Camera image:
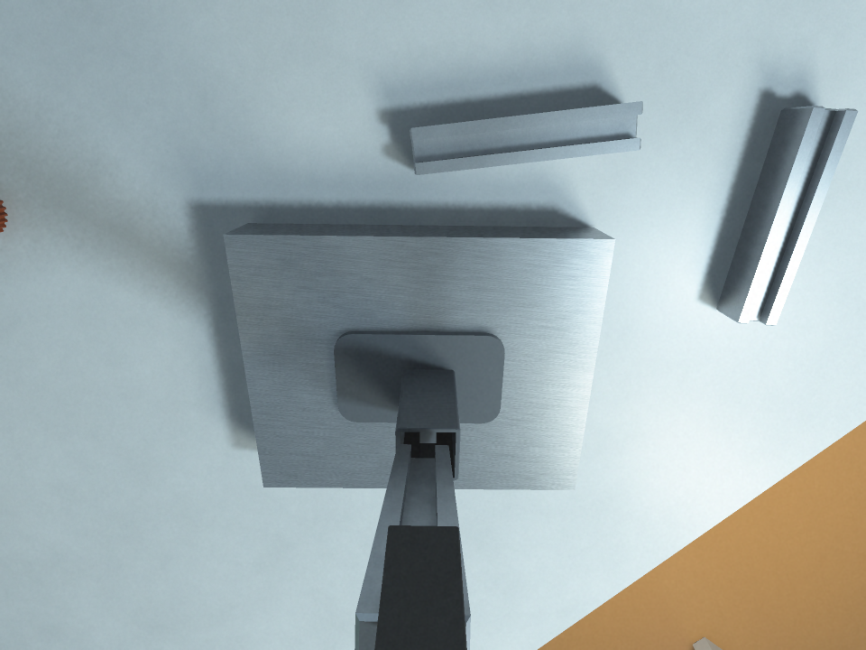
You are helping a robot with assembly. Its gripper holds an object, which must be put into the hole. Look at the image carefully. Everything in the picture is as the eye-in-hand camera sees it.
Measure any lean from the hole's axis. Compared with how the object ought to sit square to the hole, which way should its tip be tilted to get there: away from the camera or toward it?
Toward it

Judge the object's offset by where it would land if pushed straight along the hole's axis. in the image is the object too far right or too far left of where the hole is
too far left

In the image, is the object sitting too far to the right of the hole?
No
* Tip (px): [422, 469]
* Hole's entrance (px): [427, 455]
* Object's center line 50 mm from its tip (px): [419, 523]
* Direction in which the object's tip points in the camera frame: [0.00, -0.03, 1.00]
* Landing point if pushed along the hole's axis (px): [423, 454]
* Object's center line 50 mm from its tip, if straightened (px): [419, 571]
